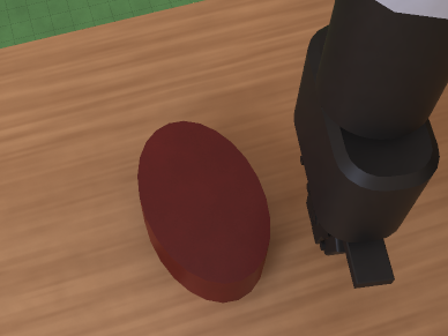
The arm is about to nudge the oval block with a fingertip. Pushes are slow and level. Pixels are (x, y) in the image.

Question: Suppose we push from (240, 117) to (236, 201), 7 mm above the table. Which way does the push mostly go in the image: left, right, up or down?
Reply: down

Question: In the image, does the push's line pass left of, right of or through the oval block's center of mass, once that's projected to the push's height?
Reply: Right of it

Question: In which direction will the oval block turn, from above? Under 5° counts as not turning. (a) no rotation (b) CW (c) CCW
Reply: b
